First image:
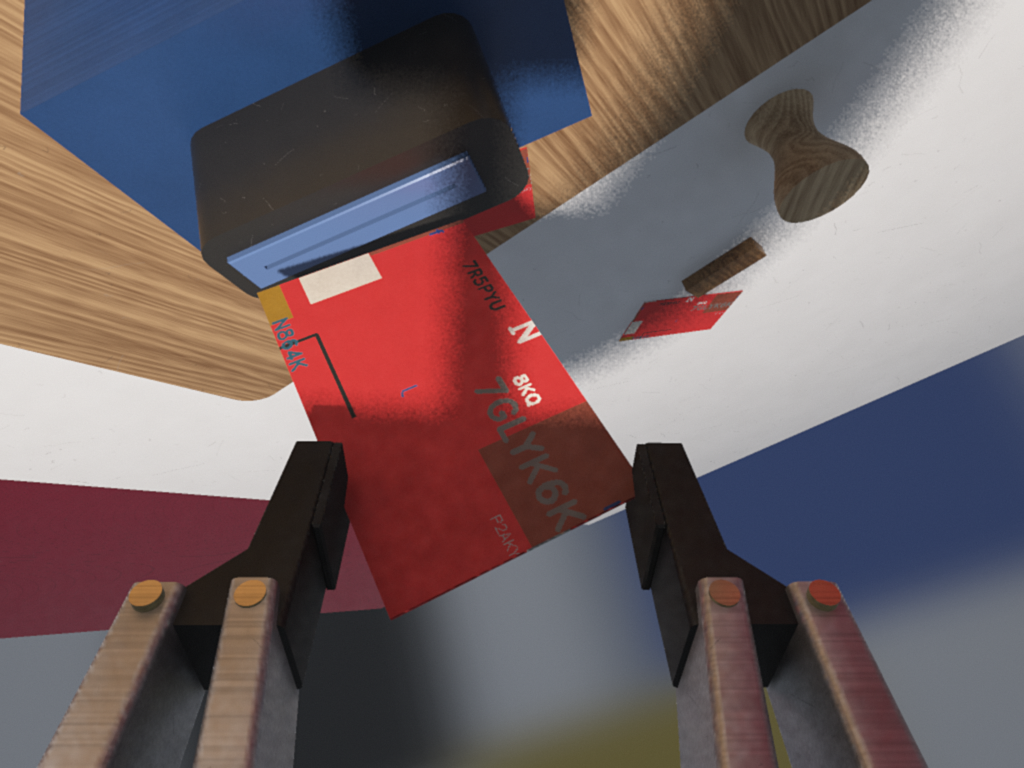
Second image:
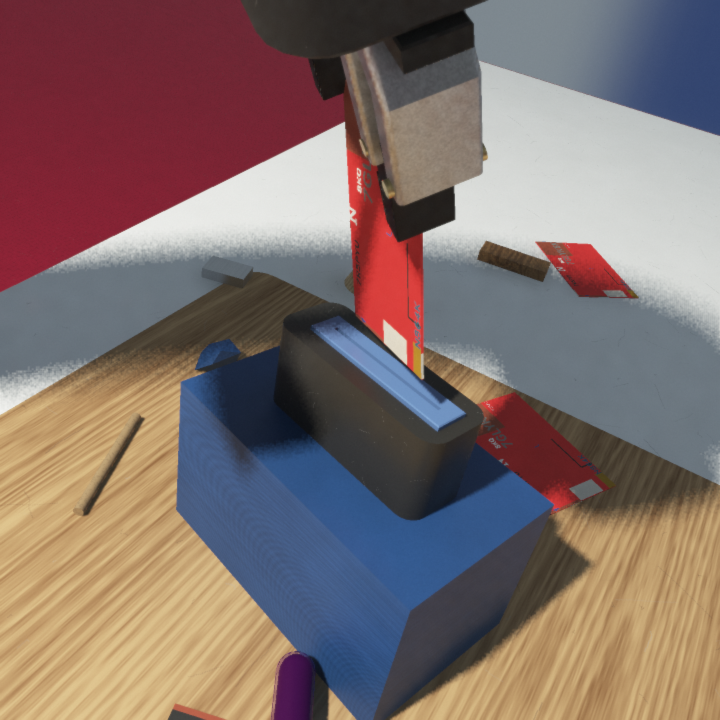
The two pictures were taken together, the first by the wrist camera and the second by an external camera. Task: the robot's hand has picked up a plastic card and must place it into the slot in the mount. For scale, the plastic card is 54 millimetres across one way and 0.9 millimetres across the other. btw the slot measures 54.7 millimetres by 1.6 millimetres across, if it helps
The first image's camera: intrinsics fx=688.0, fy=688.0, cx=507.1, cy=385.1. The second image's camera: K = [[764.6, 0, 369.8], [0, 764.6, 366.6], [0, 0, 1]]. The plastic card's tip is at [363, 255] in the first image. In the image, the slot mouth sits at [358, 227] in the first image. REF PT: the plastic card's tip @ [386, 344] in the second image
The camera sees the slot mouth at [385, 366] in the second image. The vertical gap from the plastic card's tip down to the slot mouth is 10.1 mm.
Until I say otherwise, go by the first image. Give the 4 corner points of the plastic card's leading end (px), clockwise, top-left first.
[262, 290], [457, 220], [457, 223], [263, 292]
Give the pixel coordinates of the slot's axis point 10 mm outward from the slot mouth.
[365, 258]
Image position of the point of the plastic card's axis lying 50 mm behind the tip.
[446, 406]
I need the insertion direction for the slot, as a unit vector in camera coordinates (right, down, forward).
[-0.27, -0.87, 0.41]
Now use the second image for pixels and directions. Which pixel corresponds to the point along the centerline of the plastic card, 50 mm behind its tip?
[382, 206]
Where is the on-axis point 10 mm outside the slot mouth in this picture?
[390, 344]
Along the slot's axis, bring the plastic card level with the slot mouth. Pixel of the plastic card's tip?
[381, 367]
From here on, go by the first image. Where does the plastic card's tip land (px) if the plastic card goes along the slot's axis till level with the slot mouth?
[356, 224]
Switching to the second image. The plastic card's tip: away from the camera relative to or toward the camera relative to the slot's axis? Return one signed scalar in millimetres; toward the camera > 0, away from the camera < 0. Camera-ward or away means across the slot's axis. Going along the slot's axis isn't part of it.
1.0
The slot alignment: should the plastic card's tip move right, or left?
Right
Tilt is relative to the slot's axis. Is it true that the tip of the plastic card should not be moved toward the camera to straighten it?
Yes
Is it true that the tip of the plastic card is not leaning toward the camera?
No
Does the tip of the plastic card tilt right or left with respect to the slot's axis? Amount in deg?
Right, 13.2°
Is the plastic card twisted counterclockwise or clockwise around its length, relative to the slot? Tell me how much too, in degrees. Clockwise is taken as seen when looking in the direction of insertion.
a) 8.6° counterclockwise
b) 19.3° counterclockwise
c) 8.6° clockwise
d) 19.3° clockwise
d
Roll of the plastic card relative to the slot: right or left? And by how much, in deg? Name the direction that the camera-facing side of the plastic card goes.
Left, 19.3°
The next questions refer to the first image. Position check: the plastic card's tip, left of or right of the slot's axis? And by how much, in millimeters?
Left, 0.2 mm
